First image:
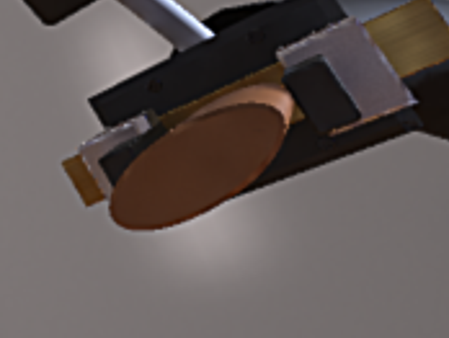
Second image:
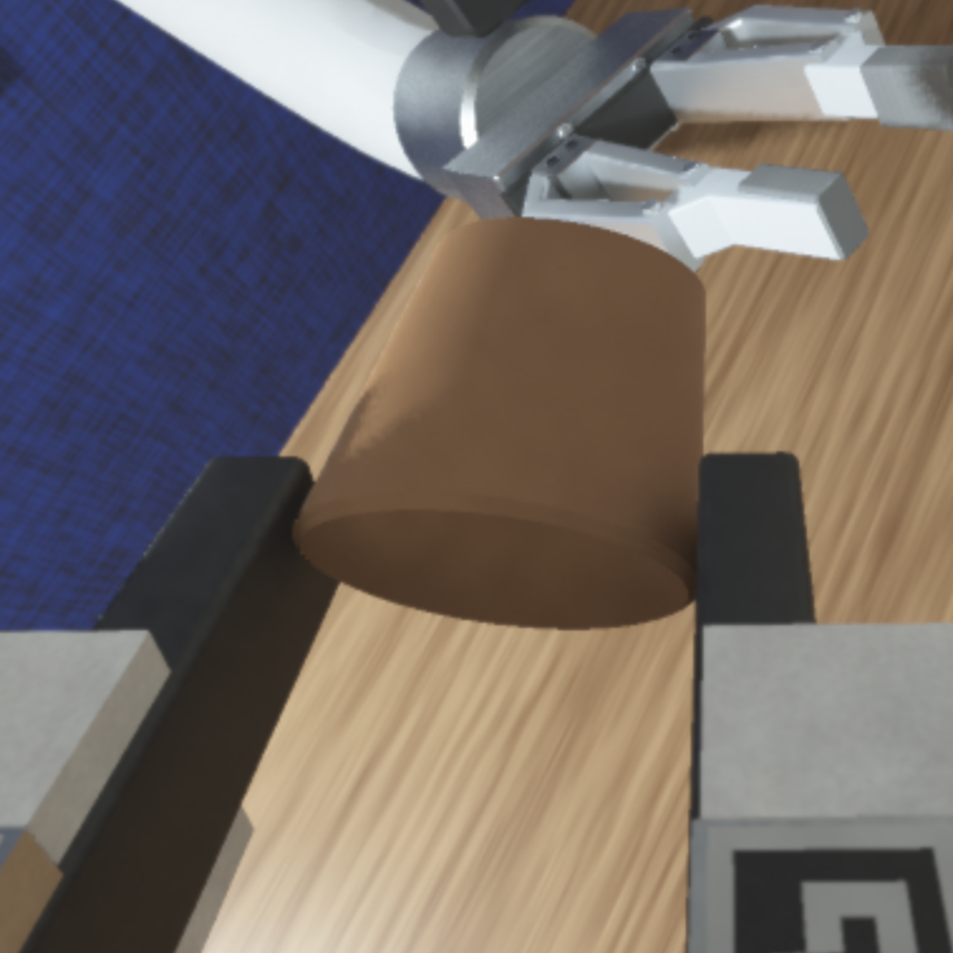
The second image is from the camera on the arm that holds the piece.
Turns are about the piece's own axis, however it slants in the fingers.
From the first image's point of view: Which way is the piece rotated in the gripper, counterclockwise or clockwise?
Counterclockwise
